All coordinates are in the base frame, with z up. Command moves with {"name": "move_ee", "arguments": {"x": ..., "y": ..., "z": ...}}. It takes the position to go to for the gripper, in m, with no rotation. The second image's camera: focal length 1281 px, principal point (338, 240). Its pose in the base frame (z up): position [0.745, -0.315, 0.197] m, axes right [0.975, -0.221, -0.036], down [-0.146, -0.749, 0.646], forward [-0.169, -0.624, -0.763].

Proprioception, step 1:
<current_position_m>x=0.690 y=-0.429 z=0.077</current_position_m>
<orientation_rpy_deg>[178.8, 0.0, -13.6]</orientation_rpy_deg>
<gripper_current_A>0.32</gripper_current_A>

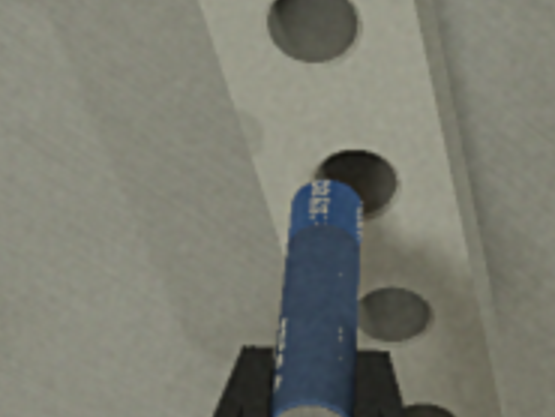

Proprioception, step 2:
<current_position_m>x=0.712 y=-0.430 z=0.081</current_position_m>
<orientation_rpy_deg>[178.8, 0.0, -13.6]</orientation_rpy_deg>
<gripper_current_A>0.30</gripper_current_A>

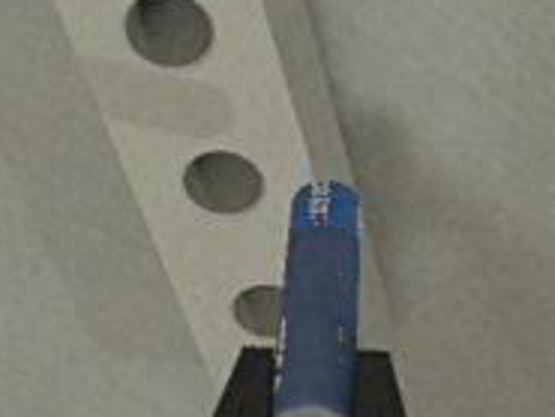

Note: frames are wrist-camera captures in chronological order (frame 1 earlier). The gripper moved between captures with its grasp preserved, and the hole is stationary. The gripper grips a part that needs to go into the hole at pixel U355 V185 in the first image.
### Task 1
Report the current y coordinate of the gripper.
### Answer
-0.430

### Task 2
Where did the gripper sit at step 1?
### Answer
x=0.690 y=-0.429 z=0.077
